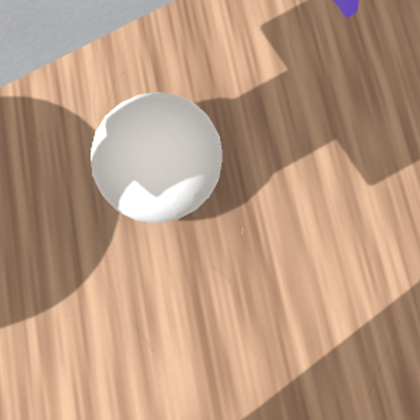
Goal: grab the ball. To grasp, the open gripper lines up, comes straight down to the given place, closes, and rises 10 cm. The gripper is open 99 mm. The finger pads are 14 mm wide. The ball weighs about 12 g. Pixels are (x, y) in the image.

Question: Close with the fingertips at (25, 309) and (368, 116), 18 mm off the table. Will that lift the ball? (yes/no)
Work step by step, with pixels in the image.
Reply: Way in: clear.
The fingers overlap it by 10 mm from their tips.
They meet a corner or a slope.
That's too steep for friction to hold.
Answer: no
